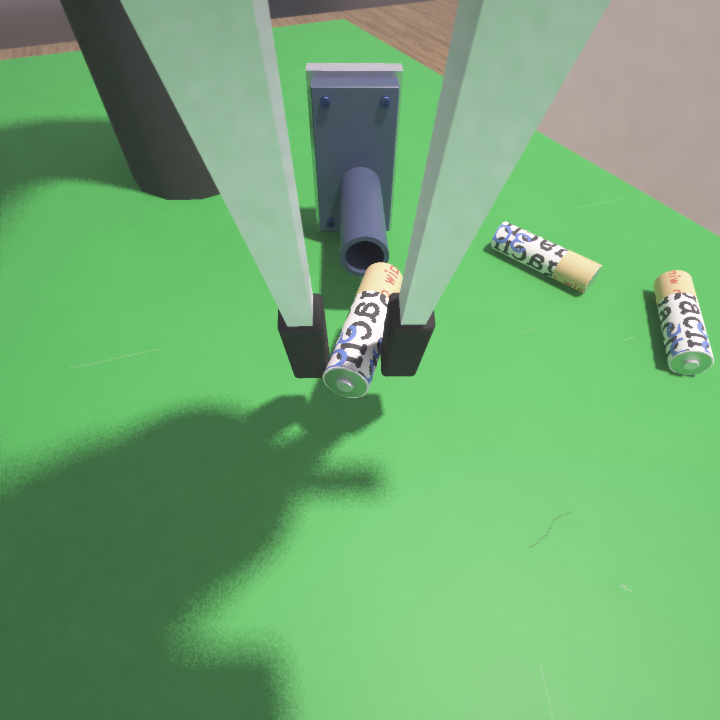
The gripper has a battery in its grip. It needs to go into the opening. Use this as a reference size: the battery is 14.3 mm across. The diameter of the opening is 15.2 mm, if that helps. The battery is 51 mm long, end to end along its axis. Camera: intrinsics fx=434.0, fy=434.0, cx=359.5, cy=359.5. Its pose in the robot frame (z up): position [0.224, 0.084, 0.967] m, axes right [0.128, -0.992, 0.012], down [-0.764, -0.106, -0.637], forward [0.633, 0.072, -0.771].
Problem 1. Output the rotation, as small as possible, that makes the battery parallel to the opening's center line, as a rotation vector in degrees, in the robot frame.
[0, 0, 17]
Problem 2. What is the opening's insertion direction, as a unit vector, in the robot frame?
[0.99, 0.16, 0.00]
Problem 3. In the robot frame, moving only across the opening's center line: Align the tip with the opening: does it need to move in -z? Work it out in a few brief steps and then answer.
Move right ≈ -6.7 mm, along [0.16, -0.98, 0.10]
Move away from the camera ≈ 1.1 mm, along [0.02, -0.10, -0.99]
z: -6.7 × 0.1 + 1.1 × -0.99 = -1.8 mm
Answer: yes
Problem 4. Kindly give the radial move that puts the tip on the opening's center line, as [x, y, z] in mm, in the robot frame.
[-1.0, 6.4, -1.8]
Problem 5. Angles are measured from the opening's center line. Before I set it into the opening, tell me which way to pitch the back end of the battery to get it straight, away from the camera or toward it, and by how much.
Away from the camera by 2°
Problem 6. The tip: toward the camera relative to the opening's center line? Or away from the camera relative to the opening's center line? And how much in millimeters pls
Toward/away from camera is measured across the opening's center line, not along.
toward, 1.1 mm
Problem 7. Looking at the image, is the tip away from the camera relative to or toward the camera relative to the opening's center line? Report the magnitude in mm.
toward, 1.1 mm
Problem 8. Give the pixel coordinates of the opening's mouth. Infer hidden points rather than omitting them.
(364,257)
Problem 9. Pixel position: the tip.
(384,278)
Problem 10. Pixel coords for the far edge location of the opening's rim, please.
(366,272)
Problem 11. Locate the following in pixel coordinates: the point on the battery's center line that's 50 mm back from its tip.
(345,383)
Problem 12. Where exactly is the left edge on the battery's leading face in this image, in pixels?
(365,276)
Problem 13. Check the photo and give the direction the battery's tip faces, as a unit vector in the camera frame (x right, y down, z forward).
[0.26, -0.74, 0.62]
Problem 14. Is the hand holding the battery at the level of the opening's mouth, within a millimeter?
no
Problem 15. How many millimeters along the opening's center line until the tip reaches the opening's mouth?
14.5 mm
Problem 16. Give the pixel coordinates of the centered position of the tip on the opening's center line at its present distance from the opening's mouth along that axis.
(366,282)
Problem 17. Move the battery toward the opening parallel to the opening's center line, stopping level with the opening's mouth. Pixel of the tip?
(381,253)
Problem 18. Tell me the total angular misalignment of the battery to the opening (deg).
17°
